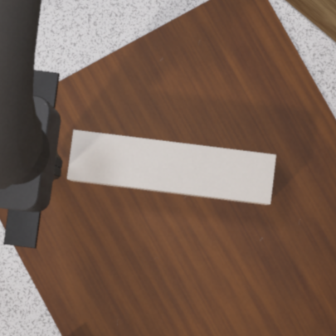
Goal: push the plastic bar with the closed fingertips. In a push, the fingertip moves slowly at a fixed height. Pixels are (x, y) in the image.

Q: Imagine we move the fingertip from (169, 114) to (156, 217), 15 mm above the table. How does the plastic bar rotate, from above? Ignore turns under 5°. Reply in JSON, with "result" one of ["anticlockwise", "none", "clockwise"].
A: {"result": "anticlockwise"}
